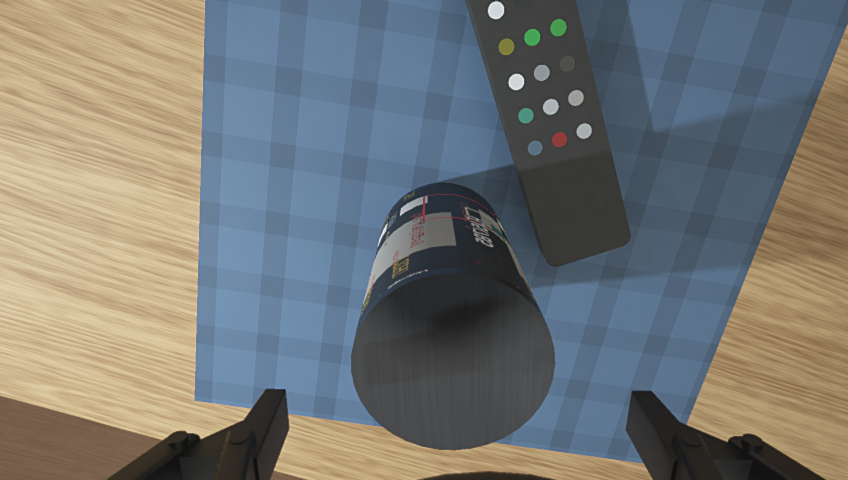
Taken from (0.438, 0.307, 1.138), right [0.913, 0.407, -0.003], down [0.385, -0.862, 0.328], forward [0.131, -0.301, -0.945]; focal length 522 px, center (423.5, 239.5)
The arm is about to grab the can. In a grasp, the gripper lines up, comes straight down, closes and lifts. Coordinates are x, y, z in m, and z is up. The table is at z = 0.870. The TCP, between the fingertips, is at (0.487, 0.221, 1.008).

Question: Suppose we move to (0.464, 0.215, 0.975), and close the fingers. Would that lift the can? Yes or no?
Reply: No

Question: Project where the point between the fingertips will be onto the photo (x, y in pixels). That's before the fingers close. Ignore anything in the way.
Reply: (385, 342)

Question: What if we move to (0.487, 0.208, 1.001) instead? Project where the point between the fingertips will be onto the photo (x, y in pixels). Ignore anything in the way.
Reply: (439, 427)

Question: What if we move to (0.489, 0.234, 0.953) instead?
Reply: (467, 297)
